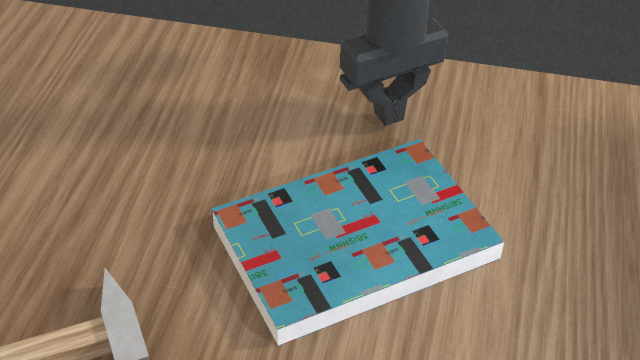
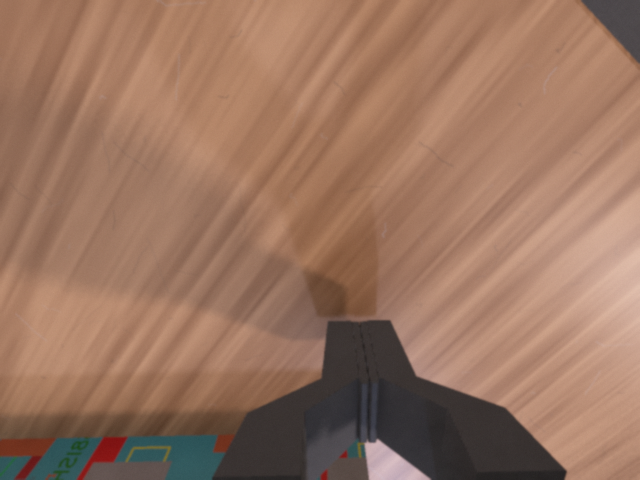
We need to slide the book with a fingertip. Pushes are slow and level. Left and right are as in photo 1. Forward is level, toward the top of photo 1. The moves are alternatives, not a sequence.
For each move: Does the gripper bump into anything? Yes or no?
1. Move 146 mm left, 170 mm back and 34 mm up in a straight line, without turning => No
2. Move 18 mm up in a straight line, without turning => No
